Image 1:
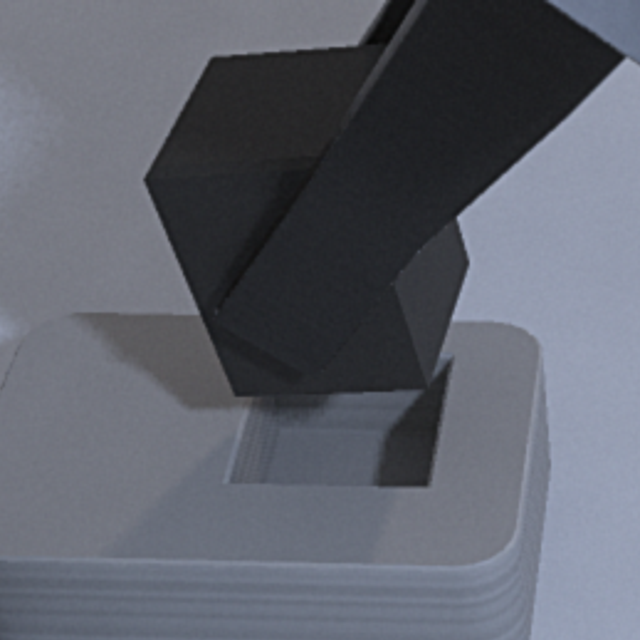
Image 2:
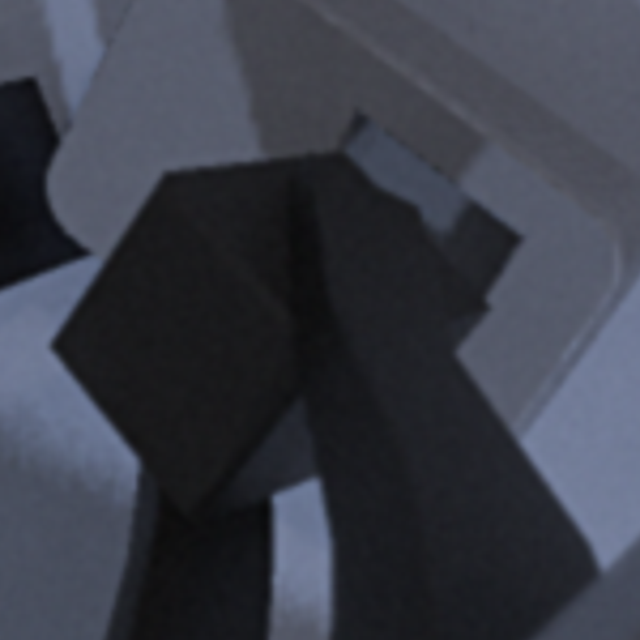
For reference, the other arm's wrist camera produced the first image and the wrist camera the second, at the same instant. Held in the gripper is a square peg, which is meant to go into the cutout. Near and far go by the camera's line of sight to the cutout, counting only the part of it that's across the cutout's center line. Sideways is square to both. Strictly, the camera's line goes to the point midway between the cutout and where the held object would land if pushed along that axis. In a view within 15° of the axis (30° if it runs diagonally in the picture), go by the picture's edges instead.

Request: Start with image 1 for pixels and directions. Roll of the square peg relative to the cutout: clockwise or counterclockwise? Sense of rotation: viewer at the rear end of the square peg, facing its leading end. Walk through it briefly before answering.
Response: Across its leading end, its midline runs from [272, 338] to [444, 330]
Matched to the cutout, that would run from [270, 343] to [445, 325]
So it's rolled about 5° clockwise
Answer: Clockwise
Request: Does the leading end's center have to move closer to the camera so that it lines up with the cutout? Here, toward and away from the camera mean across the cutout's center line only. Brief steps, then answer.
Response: Image 1: leading end at [357, 334], cutout at [342, 415]
Image 2: leading end at [359, 304], cutout at [384, 255]
Let g be the gap along the axis, d the offset away from image 1's camera, and s the offset to the right in image 1
s ≈ 3.6 mm
In image 1 it looks 9.8 mm out along the axis: 0.76 g + 0.65 d - 0.01 s = 9.8
In image 2 it looks 5.3 mm out along the axis: 0.47 g - 0.67 d - 0.57 s = 5.3
Solving: g = 14.0 mm, d = -1.2 mm
Answer: No
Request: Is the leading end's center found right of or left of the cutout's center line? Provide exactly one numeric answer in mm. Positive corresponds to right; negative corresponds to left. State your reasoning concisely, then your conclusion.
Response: Leading end at [357, 334], cutout at [342, 415]
Gap along the axis ≈ 13.9 mm
Pushed straight in, it lands at [371, 417]
Its miss has a component of 27.7 px right
Scale that way ≈ 7.69 px/mm
Offset = 27.7 / 7.69 = 3.6 mm
Answer: 3.6
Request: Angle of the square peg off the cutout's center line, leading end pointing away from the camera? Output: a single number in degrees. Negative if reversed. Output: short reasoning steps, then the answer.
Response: If it were straight, the square peg would be seen about 51° from end-on
It's seen about 55° from end-on
Its rear end leans 55 - 51 = 4° farther from the camera, so its leading end points closer to the camera
Answer: -4
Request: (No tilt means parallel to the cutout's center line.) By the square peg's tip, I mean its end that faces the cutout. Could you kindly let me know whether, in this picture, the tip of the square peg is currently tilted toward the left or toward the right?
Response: The tip is tilted toward the right.
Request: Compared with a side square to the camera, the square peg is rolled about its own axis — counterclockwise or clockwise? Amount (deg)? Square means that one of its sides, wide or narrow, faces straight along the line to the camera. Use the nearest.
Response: 26° clockwise
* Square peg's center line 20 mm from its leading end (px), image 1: [310, 201]
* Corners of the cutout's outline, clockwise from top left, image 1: [264, 351], [450, 355], [426, 484], [227, 479]
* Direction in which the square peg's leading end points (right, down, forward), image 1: [0.15, 0.69, 0.71]
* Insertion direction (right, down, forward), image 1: [-0.01, 0.68, 0.73]
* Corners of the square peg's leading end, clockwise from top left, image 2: [349, 162], [485, 306], [368, 443], [245, 302]
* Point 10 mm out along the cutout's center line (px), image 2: [349, 275]
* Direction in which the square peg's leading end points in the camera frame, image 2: [0.59, -0.07, 0.80]
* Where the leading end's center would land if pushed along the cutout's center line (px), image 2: [408, 275]
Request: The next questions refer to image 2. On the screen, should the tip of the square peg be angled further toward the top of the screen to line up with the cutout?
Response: Yes
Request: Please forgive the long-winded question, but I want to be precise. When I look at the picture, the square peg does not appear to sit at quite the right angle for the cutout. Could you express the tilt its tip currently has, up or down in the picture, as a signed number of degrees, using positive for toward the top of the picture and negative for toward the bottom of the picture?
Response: -9°
